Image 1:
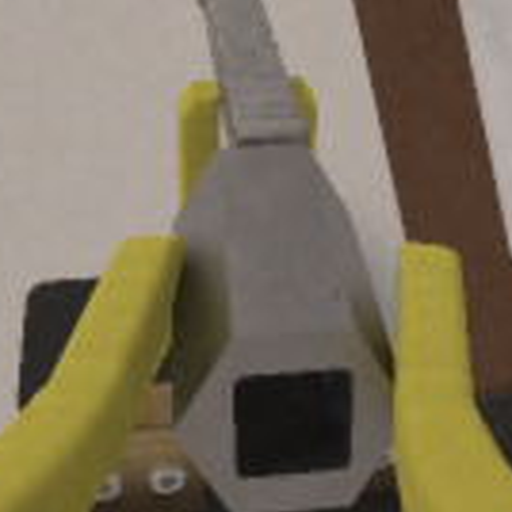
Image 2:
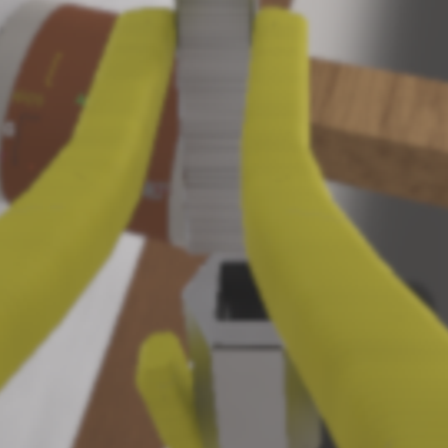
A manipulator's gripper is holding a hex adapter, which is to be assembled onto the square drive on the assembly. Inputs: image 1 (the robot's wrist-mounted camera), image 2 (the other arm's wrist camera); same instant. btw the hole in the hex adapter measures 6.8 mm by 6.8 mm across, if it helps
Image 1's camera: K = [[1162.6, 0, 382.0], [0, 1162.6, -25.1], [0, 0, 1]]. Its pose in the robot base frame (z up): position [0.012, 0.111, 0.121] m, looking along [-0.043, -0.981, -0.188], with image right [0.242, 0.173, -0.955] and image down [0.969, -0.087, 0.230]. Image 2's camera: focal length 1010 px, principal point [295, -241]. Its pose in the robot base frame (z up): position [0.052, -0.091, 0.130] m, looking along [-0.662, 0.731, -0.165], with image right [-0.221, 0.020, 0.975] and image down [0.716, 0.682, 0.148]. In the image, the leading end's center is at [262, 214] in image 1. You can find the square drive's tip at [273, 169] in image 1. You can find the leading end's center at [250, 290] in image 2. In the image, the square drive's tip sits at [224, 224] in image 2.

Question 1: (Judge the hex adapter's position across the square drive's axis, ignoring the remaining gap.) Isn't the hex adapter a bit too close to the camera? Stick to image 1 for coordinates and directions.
Yes
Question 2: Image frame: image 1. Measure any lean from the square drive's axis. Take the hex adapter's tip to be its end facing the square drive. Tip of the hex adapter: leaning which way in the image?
Right
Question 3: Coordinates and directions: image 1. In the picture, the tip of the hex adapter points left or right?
right
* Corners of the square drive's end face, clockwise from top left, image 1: [237, 138], [309, 134], [309, 200], [237, 204]
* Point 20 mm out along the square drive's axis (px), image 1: [304, 287]
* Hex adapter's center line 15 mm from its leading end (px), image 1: [278, 320]
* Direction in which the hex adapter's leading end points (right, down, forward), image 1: [-0.17, -0.27, 0.95]
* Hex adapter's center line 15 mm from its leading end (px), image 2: [255, 382]
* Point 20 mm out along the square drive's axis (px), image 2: [228, 358]
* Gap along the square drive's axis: 11.8 mm
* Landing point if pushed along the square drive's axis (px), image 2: [249, 209]
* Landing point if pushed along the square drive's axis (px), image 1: [248, 153]
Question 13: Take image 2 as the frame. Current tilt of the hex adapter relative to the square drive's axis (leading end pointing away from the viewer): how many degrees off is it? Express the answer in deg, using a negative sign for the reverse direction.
0.2
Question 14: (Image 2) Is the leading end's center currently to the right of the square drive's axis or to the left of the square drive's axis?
Right
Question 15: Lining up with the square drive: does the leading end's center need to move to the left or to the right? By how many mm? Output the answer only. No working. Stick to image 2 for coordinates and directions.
2.4 mm left
